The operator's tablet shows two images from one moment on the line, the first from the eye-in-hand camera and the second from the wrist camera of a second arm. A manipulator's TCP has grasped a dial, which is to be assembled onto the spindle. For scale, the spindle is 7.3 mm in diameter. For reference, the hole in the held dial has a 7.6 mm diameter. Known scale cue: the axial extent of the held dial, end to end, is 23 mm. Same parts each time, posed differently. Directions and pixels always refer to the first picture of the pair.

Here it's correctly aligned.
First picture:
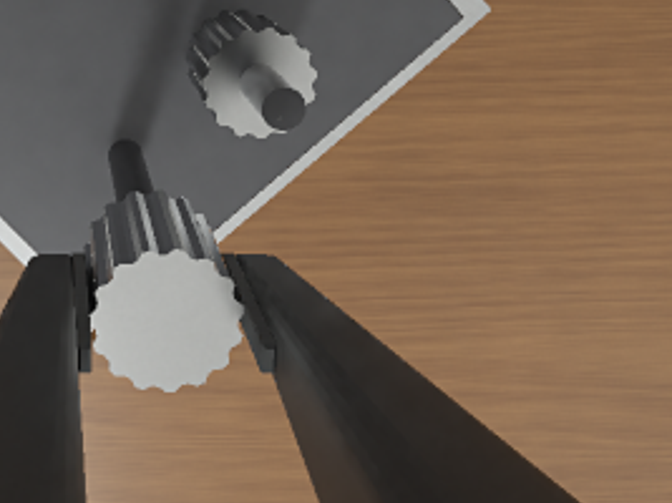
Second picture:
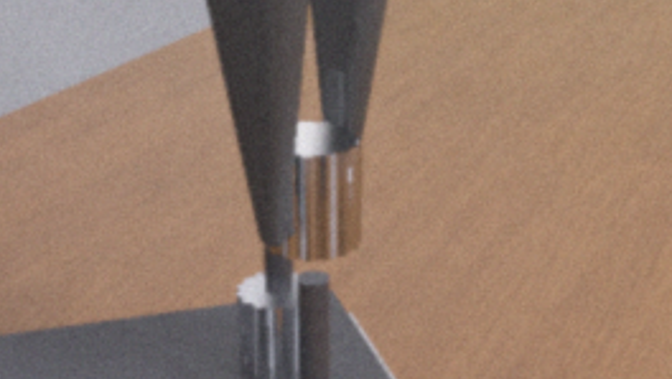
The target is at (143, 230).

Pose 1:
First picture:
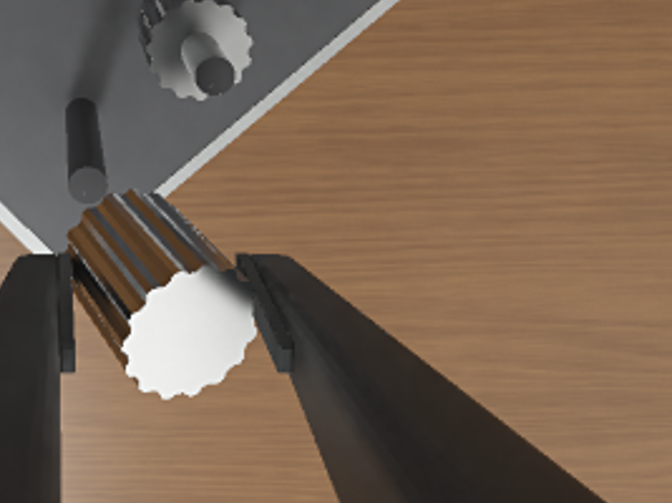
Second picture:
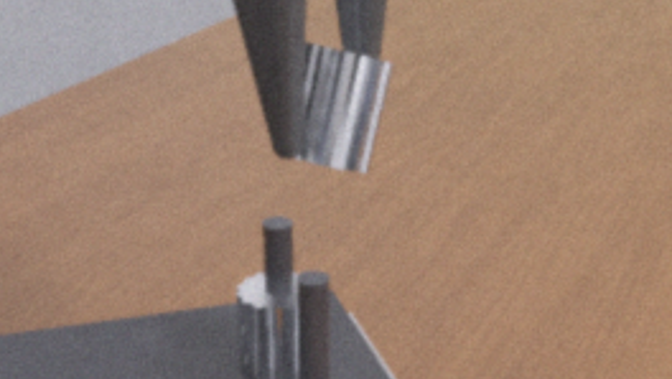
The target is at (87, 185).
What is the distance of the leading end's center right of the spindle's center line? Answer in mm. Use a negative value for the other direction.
4.6
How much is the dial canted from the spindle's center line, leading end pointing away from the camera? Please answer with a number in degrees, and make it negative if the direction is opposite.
-7
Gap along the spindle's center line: 25.6 mm

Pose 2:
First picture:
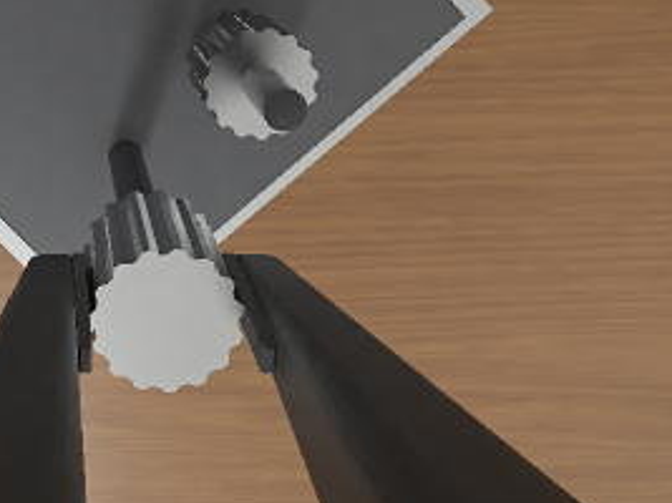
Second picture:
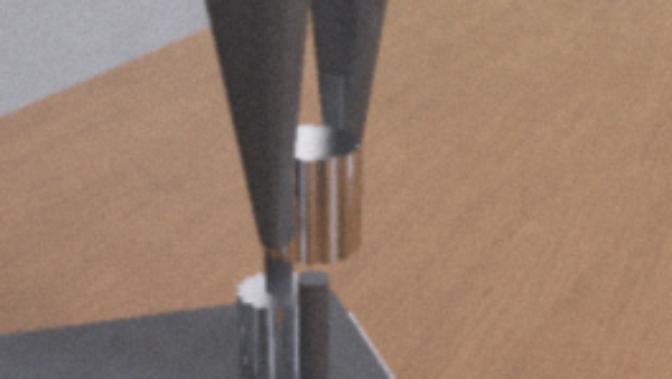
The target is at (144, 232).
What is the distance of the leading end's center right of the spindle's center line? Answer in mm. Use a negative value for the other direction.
0.0
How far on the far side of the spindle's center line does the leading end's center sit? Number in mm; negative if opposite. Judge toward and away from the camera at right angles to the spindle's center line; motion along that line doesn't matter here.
0.0
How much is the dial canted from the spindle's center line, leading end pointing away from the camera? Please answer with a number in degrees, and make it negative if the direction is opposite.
0
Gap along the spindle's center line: 8.1 mm

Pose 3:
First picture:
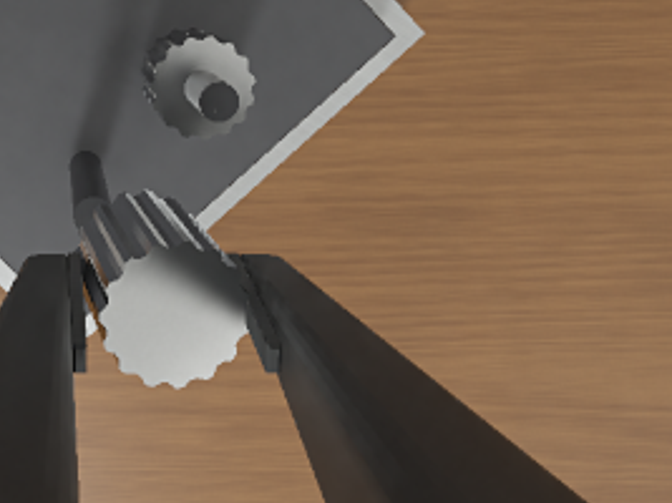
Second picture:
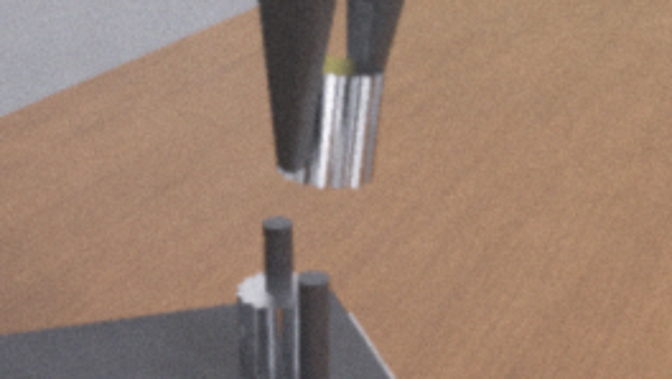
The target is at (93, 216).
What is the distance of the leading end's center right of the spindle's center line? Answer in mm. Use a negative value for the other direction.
6.0
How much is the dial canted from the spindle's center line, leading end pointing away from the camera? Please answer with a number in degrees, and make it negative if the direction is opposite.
-4
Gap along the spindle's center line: 22.2 mm

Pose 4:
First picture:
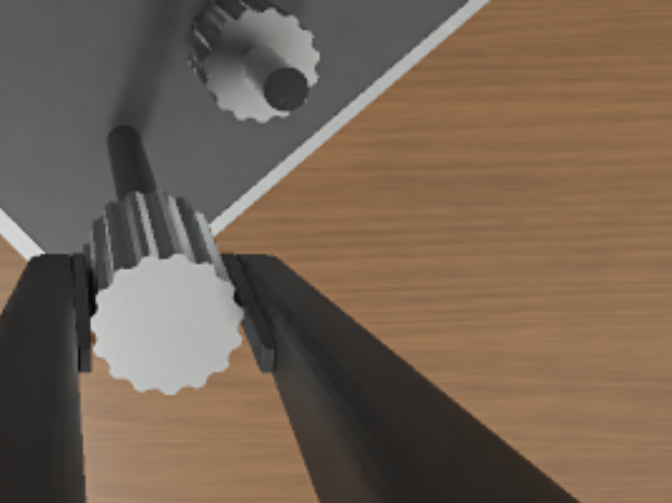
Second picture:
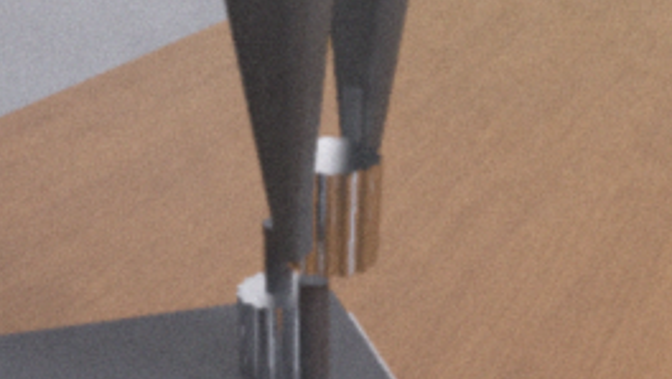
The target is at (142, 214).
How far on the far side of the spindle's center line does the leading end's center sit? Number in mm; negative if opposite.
3.8
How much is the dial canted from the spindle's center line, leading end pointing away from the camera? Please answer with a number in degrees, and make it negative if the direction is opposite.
-2
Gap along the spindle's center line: 5.9 mm

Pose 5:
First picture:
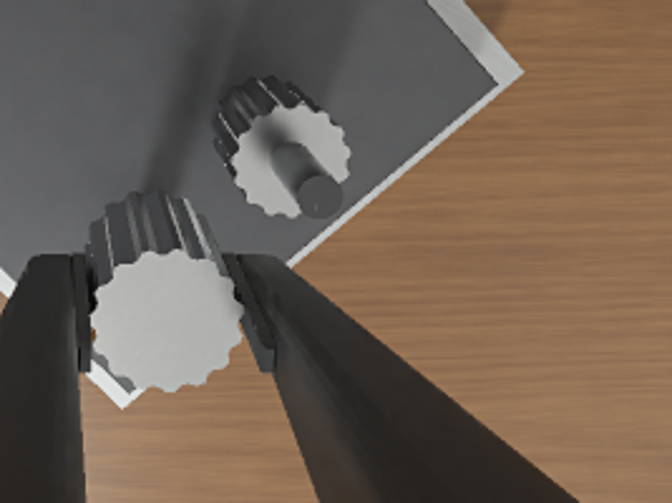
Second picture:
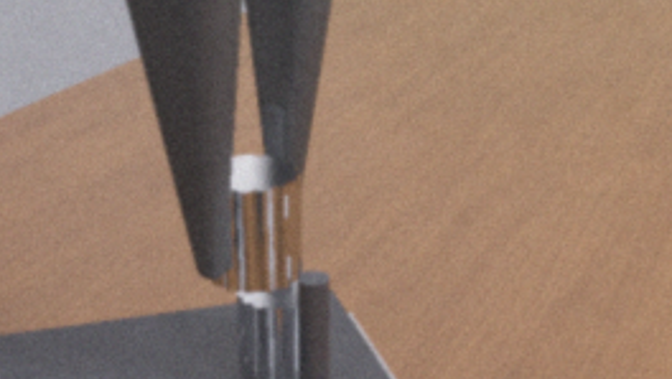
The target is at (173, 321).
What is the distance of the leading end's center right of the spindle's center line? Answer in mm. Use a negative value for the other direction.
-1.0
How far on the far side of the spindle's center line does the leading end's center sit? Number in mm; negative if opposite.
-12.9
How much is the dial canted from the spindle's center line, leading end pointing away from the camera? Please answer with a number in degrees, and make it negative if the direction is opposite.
0
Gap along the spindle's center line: 0.6 mm
